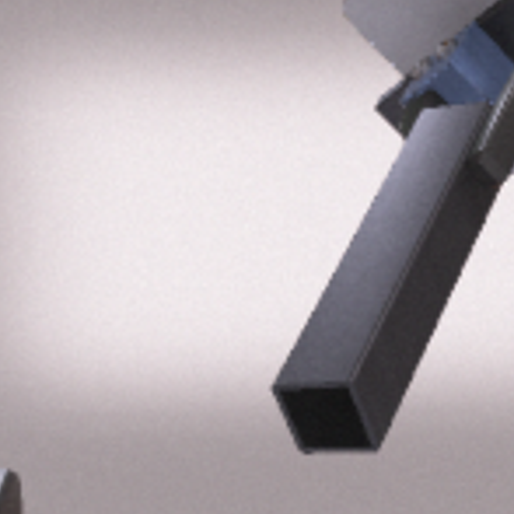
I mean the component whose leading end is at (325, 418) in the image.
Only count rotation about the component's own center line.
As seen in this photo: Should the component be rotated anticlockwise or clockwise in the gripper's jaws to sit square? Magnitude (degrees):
anticlockwise, 29 degrees

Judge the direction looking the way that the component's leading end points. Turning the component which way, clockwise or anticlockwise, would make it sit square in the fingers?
clockwise

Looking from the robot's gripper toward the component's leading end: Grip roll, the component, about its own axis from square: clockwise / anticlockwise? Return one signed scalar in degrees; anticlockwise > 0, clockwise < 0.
29
